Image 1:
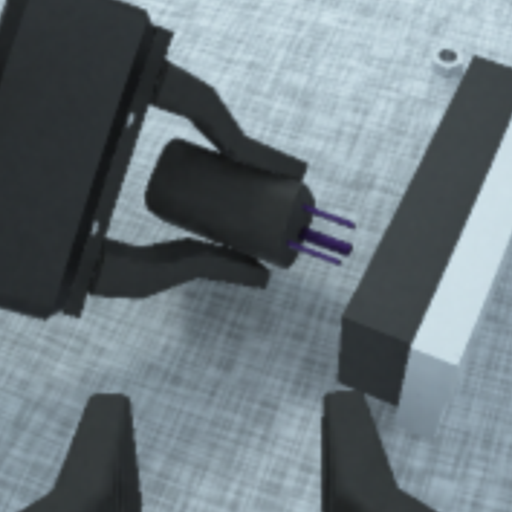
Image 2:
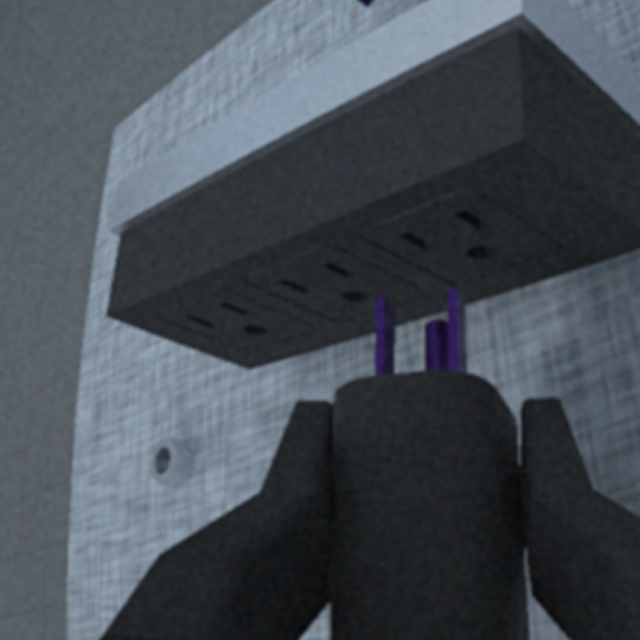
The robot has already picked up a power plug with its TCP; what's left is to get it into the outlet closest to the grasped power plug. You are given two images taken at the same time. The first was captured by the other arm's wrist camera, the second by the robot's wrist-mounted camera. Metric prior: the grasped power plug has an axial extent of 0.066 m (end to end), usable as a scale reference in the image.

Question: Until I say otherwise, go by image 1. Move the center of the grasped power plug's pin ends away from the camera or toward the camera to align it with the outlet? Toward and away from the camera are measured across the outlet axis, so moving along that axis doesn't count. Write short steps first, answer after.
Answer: Image 1: tip at [349, 248], outlet at [374, 279]
Image 2: tip at [429, 310], outlet at [462, 241]
Let g be the gap along the axis, d the offset away from image 1's camera, and s the offset downward in image 1
s ≈ -6.4 mm
In image 1 it looks 11.2 mm out along the axis: 0.99 g - 0.15 d = 11.2
In image 2 it looks 12.2 mm out along the axis: 0.89 g + 0.45 d - 0.05 s = 12.2
Solving: g = 11.8 mm, d = 3.1 mm
So: toward

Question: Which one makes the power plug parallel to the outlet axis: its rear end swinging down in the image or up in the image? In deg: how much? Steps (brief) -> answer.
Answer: Tip at [349, 248]
50 mm back along its center line: [211, 196]
If it were straight, that would be at [213, 194]
The difference has a component of 2.2 px down in the image
At about 2.97 px/mm, that's 2.2 / 2.97 = 0.7 mm
Its rear end leans asin(0.7 / 50) = 1° that way, so its tip points up in the image
So: up, 1 degree

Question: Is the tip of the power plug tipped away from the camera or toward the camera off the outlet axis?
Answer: away

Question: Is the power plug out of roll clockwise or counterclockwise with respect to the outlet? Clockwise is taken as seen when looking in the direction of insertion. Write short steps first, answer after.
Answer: Across its tip, its midline runs from [341, 268] to [357, 227]
Matched to the outlet, that would run from [341, 265] to [357, 231]
So it's rolled about 24° clockwise
So: clockwise
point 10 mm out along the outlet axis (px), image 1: [346, 267]
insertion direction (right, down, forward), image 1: [0.91, 0.33, -0.24]
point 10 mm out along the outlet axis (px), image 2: [462, 292]
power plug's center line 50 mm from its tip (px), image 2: [433, 594]
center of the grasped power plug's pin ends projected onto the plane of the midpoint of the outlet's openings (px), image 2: [429, 250]
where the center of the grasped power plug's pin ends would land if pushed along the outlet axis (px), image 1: [383, 260]
